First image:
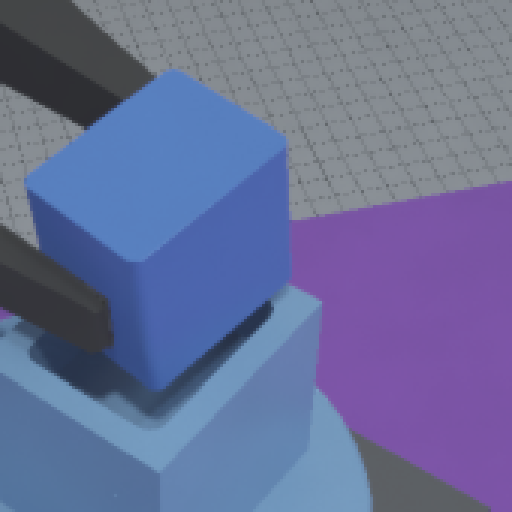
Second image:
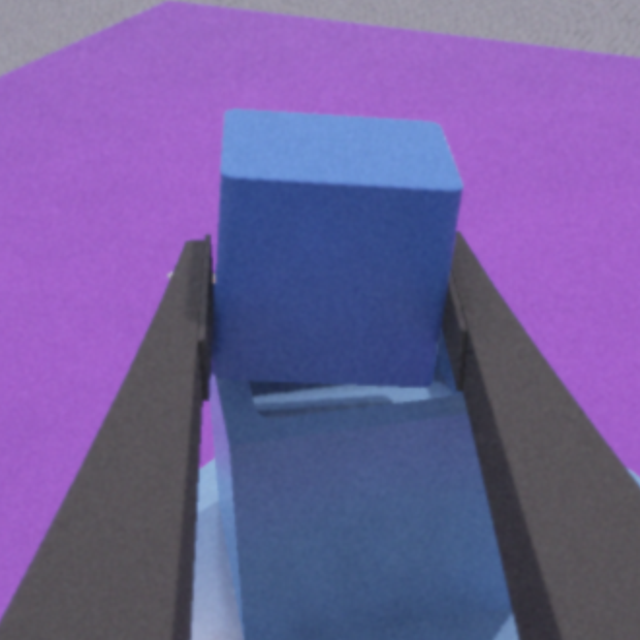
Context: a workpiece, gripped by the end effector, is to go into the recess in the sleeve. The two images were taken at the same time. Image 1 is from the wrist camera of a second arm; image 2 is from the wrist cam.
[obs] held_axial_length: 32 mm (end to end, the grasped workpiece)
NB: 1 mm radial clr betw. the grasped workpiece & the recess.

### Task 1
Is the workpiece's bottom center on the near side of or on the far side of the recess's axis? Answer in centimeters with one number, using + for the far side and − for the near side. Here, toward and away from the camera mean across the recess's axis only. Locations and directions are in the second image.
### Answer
-0.12

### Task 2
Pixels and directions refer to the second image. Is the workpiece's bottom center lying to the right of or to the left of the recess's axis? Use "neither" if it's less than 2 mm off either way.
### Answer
left

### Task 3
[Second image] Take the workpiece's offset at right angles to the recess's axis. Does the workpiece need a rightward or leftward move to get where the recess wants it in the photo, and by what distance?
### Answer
Rightward, 5.7 mm

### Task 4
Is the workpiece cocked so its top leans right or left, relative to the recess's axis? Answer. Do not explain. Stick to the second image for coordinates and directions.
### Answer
right

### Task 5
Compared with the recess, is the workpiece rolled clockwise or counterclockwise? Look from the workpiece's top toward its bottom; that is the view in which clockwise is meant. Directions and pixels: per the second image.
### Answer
clockwise

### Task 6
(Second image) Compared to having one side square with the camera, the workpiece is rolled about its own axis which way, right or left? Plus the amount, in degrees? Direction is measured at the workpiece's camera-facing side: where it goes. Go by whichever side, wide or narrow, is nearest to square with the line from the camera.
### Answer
right, 5.6°

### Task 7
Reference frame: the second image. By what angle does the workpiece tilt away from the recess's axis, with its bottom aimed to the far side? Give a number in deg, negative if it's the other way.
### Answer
-0.4
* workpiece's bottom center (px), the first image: (172, 292)
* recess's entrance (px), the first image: (151, 330)
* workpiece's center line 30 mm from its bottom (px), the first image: (155, 168)
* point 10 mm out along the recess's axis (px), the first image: (150, 288)
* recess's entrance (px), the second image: (355, 356)
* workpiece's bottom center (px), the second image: (318, 338)
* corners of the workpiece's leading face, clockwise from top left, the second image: (215, 292), (413, 302), (434, 389), (210, 379)
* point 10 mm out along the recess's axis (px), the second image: (354, 301)
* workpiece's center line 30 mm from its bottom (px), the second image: (336, 158)
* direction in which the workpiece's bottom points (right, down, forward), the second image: [-0.08, 0.87, 0.48]
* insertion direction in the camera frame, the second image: [0.03, 0.87, 0.49]
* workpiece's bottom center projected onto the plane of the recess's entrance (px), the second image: (319, 360)
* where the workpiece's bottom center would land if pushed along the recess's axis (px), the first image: (172, 309)
